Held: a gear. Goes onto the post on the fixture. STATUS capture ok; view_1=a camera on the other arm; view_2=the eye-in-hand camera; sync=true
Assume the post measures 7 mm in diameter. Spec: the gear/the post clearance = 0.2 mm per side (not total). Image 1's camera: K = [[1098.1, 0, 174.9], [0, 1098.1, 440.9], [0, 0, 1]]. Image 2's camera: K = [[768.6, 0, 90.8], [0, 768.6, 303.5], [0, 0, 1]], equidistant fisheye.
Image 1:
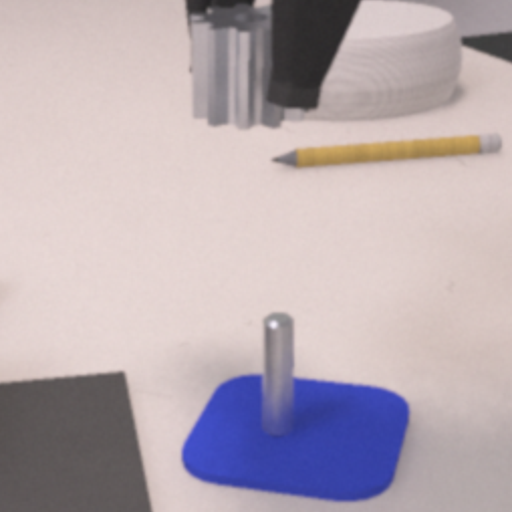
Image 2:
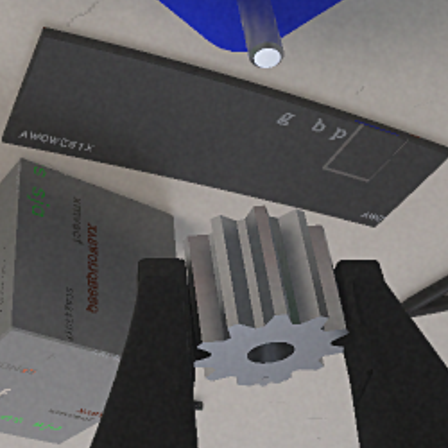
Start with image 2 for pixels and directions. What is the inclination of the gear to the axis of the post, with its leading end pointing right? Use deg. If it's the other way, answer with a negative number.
-3
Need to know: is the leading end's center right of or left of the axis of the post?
left
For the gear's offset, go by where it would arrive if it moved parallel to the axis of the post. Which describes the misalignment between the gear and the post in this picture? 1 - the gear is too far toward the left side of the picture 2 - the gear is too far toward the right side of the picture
1
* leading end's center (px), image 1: (249, 111)
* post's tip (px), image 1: (278, 317)
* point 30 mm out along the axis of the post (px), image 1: (280, 182)
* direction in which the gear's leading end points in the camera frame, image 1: [0.02, 0.83, 0.55]
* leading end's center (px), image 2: (252, 250)
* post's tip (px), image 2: (267, 58)
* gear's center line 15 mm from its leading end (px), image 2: (267, 333)
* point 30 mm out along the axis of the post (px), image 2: (292, 178)
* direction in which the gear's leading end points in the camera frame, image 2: [-0.05, -0.87, 0.49]
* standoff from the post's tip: 43.0 mm
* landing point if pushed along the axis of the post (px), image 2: (223, 65)
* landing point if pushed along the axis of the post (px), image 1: (250, 306)
